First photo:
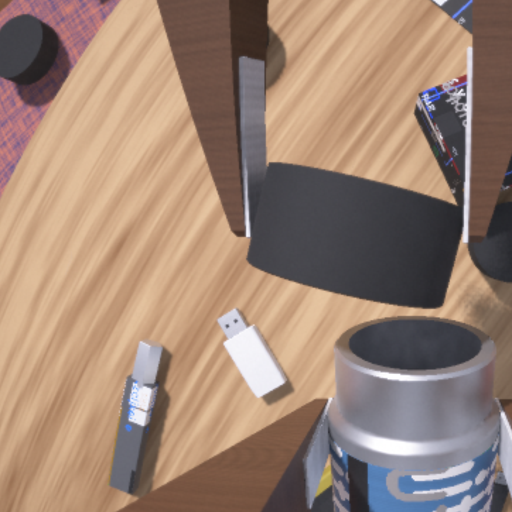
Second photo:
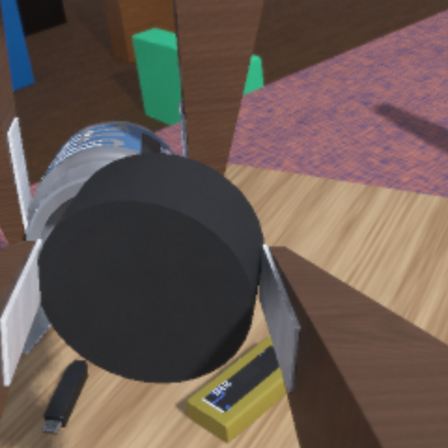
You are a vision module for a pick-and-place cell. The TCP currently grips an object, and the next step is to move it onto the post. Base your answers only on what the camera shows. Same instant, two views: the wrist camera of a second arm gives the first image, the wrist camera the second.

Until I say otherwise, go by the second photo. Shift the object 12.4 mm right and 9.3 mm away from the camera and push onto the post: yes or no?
No. That move goes the wrong way. Tilt the object's tail end 11.3° right and 13.1° towards the camera, pivoting on its leading end. Shift the object 12.4 mm left and 9.3 mm away from the camera. Then slide it straight on.
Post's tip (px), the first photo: (415, 341)
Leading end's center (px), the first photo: (345, 280)
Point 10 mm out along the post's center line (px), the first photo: (416, 297)
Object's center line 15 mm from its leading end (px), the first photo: (363, 206)
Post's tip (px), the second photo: (103, 253)
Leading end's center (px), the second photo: (164, 243)
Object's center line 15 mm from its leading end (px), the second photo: (146, 286)
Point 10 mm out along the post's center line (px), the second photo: (100, 270)
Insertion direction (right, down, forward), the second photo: [0.02, -0.25, 0.97]
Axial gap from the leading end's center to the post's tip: 15.4 mm
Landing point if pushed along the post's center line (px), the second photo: (163, 218)
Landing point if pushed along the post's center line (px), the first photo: (347, 353)
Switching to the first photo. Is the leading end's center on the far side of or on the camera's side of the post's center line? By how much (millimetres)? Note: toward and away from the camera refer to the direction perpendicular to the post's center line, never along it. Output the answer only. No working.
Camera's side, 5.9 mm
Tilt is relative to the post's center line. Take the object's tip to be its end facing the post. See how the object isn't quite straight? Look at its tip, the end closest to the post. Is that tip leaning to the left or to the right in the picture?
Left
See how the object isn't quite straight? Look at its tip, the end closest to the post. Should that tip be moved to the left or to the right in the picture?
Right
